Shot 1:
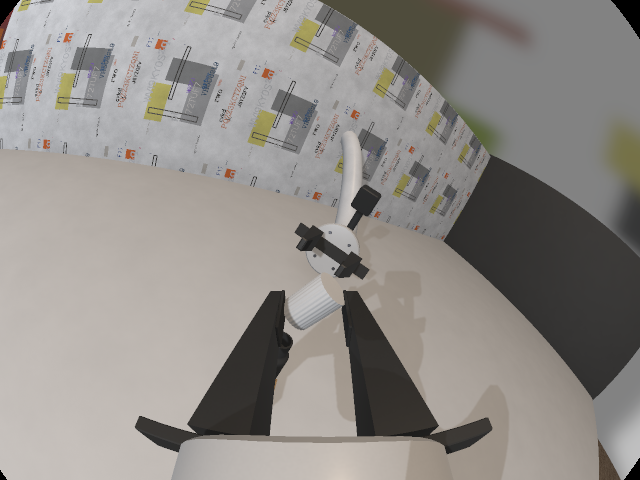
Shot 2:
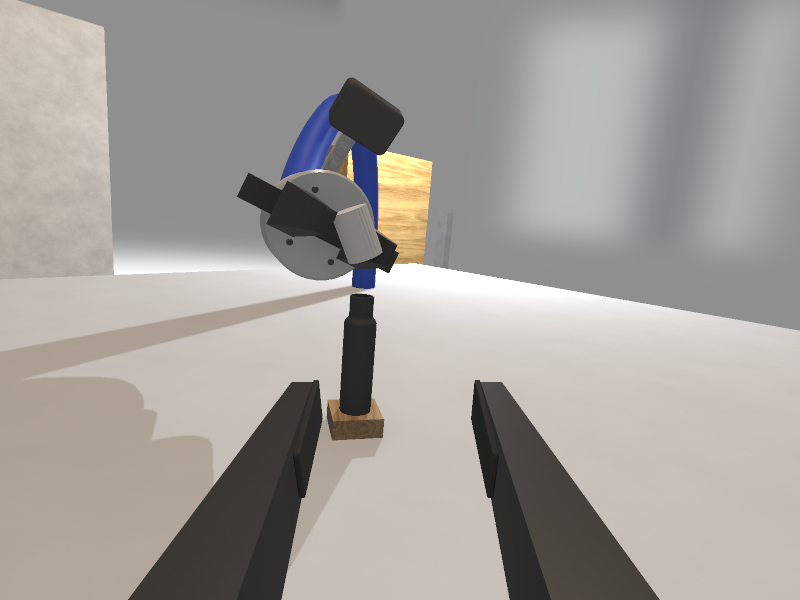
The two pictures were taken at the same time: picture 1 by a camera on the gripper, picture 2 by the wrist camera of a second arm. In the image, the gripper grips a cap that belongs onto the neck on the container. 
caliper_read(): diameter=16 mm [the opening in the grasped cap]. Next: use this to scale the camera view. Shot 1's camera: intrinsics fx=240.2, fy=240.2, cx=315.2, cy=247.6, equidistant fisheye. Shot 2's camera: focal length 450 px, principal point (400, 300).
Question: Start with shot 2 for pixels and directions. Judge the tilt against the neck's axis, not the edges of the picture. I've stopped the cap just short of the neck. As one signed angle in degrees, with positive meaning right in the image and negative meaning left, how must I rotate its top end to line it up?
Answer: 23°
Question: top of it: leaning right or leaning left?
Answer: left
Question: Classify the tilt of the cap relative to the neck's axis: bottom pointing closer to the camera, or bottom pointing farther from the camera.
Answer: farther
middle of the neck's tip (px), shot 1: (282, 339)
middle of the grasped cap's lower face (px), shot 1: (295, 314)
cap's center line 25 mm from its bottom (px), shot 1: (328, 291)
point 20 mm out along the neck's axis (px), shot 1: (293, 319)
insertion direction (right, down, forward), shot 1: [-0.40, 0.81, 0.43]
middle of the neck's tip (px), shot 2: (362, 295)
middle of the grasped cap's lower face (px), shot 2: (365, 257)
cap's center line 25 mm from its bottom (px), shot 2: (350, 215)
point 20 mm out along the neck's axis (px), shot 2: (364, 262)
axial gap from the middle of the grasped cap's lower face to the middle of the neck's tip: 2.3 cm
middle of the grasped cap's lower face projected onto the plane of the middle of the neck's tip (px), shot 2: (363, 296)
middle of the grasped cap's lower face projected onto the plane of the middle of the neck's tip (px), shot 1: (282, 337)
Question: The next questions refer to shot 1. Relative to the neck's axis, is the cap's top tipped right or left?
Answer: right
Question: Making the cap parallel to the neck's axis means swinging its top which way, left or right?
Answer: left
